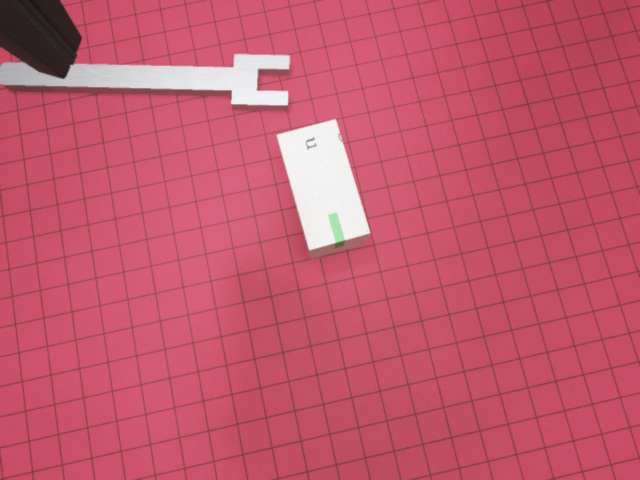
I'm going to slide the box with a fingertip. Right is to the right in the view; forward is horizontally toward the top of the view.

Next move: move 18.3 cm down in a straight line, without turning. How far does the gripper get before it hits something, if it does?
All the way
